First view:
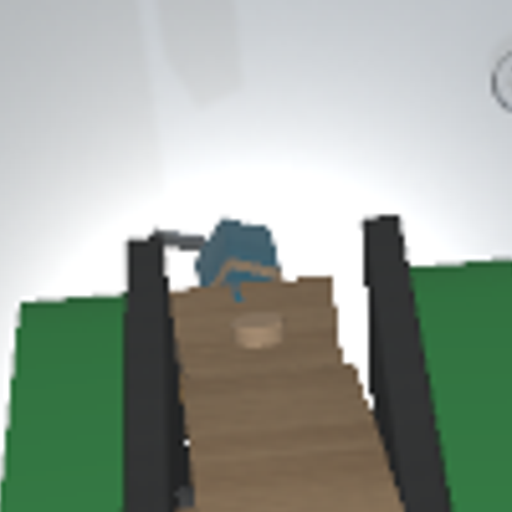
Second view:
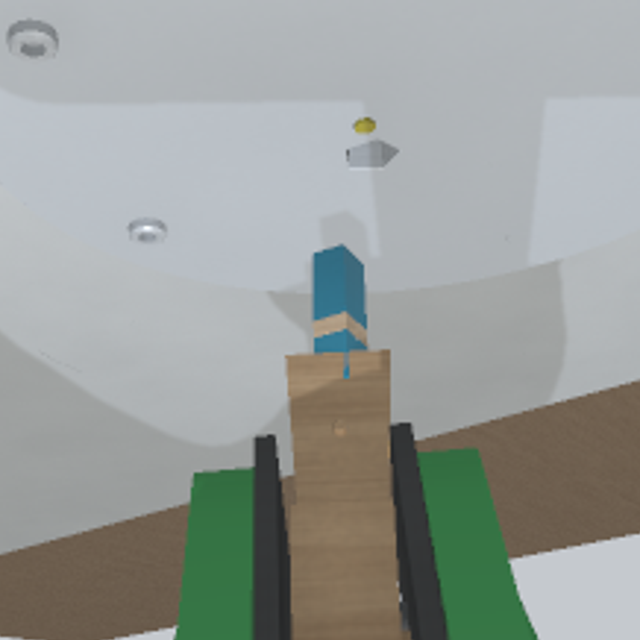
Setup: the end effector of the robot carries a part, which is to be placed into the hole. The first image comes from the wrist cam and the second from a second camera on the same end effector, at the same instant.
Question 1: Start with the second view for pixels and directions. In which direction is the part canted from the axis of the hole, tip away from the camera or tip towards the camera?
Away
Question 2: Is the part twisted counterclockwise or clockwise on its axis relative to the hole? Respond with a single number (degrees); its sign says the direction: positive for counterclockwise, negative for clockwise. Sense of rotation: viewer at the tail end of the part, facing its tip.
-6
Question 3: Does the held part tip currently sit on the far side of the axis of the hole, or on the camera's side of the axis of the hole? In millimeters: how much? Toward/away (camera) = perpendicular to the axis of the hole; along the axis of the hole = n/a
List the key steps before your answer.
Tip at (335,264), hole at (371,156)
Gap along the axis ≈ 11.0 mm
Pushed straight in, it lands at (327,157)
Its miss has a component of 2.9 px towards the camera
Scale that way ≈ 5.54 px/mm
Offset = 2.9 / 5.54 = 0.5 mm
Answer: 0.5 mm to the camera's side
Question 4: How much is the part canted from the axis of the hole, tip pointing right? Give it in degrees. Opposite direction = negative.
1
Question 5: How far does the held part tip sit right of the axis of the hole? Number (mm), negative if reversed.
-4.2
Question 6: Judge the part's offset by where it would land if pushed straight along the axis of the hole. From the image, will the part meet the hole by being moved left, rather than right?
No
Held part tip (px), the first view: (237,255)
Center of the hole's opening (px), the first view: (174,268)
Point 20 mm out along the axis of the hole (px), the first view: (161,242)
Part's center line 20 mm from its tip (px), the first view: (259,363)
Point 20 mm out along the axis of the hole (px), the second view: (387,351)
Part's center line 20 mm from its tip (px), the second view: (340,426)
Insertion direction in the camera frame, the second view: [-0.07, -0.99, 0.15]
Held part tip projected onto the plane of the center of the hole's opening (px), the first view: (238,268)
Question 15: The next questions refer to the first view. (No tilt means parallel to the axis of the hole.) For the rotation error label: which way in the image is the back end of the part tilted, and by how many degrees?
Right, 4°
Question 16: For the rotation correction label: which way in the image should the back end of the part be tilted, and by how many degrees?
Left, 4°
